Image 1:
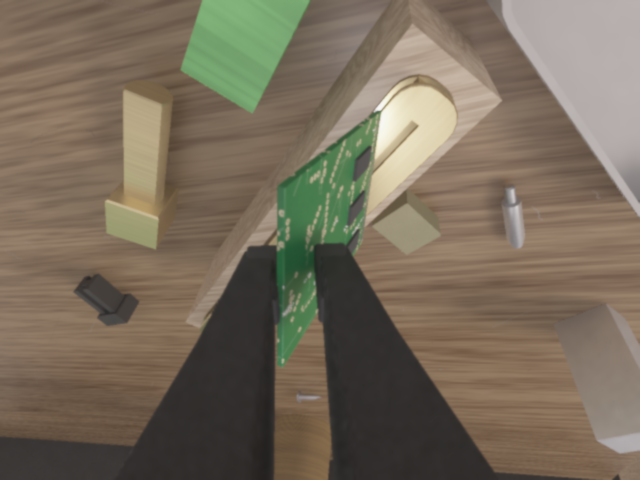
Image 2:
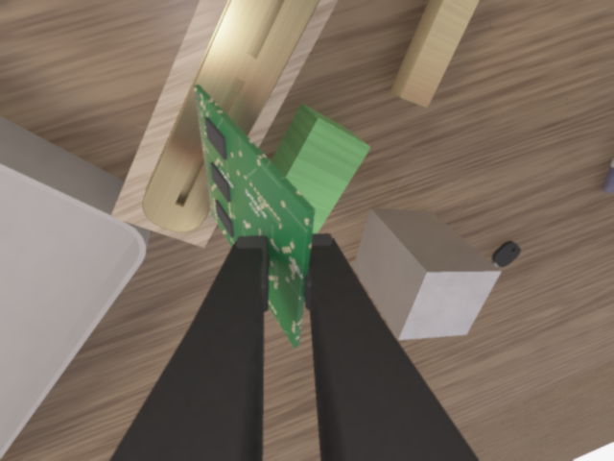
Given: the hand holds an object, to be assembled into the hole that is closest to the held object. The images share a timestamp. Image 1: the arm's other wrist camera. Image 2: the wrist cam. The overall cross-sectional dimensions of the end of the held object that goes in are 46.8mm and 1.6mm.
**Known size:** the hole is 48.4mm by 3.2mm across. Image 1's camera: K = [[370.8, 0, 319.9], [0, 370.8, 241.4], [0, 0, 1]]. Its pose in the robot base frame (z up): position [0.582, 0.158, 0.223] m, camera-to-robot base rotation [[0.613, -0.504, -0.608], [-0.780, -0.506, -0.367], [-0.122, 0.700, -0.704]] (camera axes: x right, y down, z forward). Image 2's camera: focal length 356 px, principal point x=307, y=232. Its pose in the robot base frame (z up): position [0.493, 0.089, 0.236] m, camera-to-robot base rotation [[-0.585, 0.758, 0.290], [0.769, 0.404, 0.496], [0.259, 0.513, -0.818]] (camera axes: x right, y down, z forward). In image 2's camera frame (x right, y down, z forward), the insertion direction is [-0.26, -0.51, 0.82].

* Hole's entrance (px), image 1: x=366, y=175
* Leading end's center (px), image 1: x=369, y=182
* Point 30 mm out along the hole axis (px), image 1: x=362, y=234
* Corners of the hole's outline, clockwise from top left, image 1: x=411, y=119, x=419, y=125, x=330, y=218, x=324, y=214
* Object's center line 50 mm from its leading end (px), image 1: x=304, y=262
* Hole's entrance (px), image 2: x=207, y=146
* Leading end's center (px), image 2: x=206, y=158
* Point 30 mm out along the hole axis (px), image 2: x=211, y=182
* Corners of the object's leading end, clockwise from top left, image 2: x=193, y=86, x=199, y=85, x=215, y=212, x=211, y=213
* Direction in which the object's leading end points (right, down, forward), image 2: [-0.52, -0.61, 0.60]
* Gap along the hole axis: 6.3 mm
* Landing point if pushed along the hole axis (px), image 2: x=205, y=151
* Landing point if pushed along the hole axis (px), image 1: x=369, y=171
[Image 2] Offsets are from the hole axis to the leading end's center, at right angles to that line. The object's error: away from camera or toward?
Away from the camera.
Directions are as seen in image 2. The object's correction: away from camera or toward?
Toward the camera.
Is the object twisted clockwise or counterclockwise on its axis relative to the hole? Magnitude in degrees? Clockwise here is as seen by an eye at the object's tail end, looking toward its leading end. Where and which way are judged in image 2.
Counterclockwise, 32.5°
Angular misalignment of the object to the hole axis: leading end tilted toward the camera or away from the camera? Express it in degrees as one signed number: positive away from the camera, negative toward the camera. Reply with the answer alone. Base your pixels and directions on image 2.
-10.8
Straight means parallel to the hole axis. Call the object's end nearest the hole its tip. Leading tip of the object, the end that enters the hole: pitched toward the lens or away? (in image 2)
Toward the lens
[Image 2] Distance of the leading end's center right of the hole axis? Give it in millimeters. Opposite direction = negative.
-0.8
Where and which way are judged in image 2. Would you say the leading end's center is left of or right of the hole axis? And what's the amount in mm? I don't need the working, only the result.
Left, 0.8 mm
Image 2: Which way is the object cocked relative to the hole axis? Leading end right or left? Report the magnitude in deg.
Left, 17.4°
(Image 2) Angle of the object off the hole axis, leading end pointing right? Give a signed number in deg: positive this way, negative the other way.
-17.4
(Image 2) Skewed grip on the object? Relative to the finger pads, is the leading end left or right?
Left
